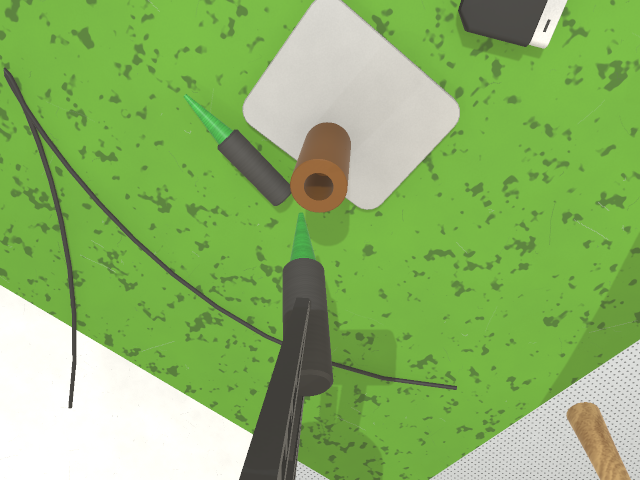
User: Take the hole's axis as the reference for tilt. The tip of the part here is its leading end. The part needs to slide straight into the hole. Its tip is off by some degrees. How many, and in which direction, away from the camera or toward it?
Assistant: 15 degrees, toward the camera.
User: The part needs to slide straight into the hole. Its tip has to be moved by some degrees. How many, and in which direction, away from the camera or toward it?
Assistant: 15 degrees, away from the camera.
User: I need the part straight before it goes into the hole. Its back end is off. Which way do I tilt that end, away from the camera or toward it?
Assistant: Toward the camera.
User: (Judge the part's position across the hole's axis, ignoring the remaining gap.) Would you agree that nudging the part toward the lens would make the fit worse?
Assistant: No
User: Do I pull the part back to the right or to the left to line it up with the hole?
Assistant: right
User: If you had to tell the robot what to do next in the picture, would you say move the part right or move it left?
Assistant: I'd say move it right.
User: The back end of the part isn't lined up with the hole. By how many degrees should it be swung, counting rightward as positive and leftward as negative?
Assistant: -11°
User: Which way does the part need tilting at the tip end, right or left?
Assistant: Right
